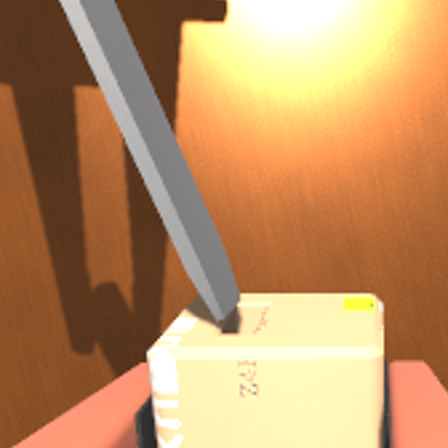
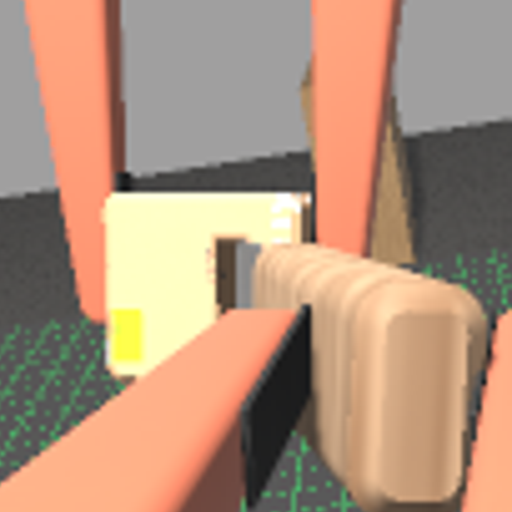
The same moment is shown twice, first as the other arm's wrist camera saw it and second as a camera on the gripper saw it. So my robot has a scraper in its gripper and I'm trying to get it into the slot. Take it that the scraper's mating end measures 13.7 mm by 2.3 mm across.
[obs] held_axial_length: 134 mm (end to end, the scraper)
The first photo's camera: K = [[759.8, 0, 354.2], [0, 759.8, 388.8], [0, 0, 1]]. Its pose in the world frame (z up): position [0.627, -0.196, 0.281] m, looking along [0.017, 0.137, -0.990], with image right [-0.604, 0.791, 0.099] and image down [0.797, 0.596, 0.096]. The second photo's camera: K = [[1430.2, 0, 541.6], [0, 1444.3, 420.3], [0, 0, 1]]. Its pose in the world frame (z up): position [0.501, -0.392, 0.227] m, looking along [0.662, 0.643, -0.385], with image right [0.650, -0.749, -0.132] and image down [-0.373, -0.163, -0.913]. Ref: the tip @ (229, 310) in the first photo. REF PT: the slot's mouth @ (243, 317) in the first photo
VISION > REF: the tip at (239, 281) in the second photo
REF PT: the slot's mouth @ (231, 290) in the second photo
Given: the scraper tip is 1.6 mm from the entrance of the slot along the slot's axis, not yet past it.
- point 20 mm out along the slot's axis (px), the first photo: (234, 183)
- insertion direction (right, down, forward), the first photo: [0.01, 0.93, 0.37]
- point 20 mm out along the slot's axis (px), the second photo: (195, 295)
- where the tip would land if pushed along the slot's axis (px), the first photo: (230, 320)
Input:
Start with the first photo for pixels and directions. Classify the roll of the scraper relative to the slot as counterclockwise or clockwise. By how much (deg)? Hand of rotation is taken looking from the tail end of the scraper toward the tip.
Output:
clockwise, 3°
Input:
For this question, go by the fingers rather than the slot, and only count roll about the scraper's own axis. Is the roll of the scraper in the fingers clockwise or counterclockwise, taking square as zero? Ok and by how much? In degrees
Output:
clockwise, 3°
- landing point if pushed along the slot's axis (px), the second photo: (241, 281)
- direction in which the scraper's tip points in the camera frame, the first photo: [0.37, 0.88, 0.30]
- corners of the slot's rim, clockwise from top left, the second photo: (214, 239), (245, 239), (247, 341), (216, 341)
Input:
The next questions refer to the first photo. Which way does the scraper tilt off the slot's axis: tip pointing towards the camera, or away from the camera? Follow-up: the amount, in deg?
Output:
towards, 6°
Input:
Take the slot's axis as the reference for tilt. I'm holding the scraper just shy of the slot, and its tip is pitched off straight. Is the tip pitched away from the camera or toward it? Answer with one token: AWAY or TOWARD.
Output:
TOWARD
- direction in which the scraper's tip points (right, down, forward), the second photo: [-0.30, -0.16, 0.94]
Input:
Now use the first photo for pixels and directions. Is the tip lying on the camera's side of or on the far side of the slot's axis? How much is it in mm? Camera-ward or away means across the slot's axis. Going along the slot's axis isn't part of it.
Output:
camera's side, 1.2 mm
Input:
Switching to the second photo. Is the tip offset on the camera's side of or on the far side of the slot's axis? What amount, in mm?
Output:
camera's side, 2.0 mm
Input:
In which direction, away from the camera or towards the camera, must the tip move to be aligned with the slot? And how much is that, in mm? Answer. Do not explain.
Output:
away, 2.0 mm
